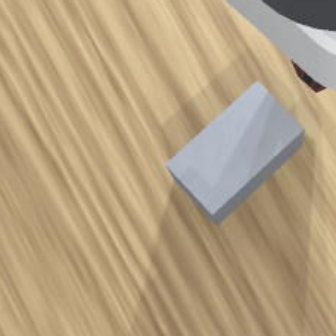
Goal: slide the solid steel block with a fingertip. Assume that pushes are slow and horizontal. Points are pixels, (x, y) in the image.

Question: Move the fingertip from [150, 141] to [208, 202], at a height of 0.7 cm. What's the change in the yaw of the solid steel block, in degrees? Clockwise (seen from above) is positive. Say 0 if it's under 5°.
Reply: -47
